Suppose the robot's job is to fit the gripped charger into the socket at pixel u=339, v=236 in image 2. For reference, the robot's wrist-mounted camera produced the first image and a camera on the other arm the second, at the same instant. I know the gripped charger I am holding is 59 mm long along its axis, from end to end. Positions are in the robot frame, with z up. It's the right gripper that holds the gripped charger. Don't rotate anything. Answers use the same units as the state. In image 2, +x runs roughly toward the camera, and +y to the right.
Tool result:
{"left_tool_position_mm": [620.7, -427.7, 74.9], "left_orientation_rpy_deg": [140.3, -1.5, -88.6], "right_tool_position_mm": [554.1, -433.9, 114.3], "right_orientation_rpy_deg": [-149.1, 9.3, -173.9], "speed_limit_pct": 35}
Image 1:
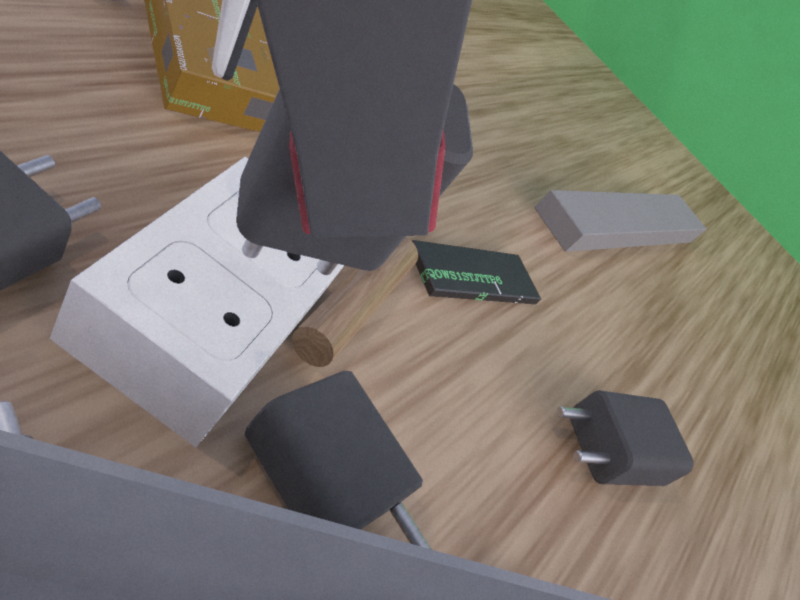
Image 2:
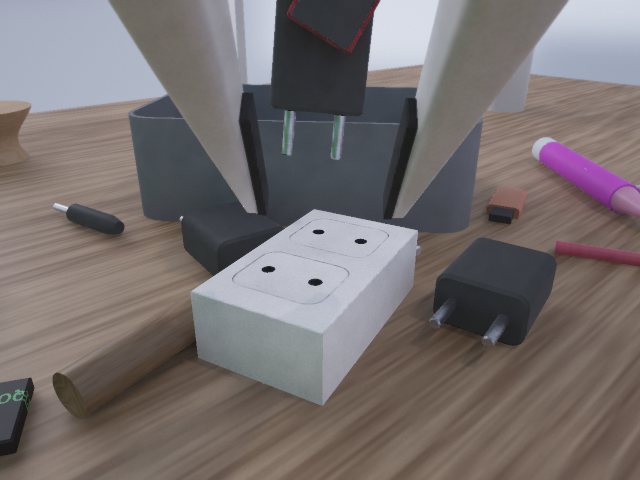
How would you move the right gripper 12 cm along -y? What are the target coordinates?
[554.1, -553.9, 114.3]
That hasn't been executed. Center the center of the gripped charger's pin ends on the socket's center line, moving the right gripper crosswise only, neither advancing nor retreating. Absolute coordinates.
[560.7, -422.5, 114.3]
